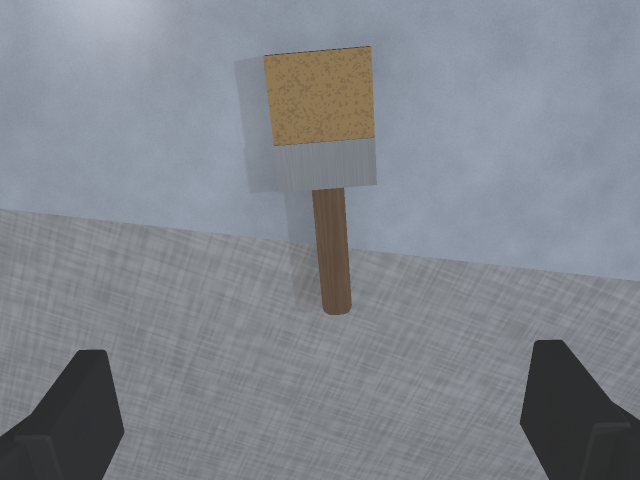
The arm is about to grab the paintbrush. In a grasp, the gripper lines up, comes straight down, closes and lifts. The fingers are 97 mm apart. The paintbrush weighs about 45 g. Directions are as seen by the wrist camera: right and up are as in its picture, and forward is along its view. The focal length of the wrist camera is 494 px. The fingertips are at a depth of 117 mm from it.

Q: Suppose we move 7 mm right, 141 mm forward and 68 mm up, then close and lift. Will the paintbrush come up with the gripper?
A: No.

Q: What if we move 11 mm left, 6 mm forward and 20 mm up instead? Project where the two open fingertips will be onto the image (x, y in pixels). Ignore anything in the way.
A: (84, 304) and (472, 296)

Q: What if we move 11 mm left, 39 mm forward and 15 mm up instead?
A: (132, 308) and (438, 301)

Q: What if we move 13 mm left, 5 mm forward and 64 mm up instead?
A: (73, 128) and (466, 120)

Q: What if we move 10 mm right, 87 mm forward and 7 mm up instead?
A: (227, 311) and (462, 306)

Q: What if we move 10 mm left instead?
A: (74, 392) and (483, 383)

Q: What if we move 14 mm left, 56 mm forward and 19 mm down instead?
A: (141, 398) and (418, 391)
